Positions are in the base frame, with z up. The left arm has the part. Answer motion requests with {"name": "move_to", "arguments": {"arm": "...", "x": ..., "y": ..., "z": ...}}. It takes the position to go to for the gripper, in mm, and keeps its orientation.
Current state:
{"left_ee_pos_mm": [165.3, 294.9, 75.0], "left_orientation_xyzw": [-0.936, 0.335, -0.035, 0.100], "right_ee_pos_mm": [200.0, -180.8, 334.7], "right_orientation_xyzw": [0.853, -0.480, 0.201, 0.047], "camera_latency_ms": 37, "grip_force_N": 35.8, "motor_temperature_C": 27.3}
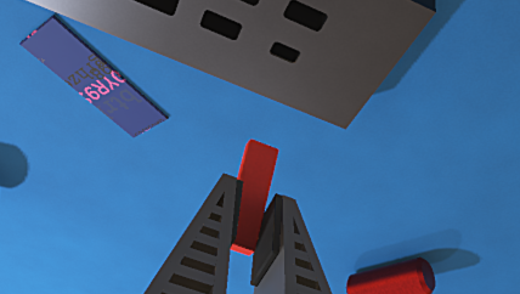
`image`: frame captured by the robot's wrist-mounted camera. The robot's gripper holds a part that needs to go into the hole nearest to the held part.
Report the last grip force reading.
35.8 N

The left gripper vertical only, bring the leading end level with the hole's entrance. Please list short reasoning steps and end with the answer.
Now at [165.3, 294.9, 75.0]
Move by [0.0, 0.0, -45.2]
x: 165.3 + 0.0 = 165.3
y: 294.9 + 0.0 = 294.9
z: 75.0 - 45.2 = 29.8
Final answer: {"name": "move_to", "arguments": {"arm": "left", "x": 165.3, "y": 294.9, "z": 29.8}}
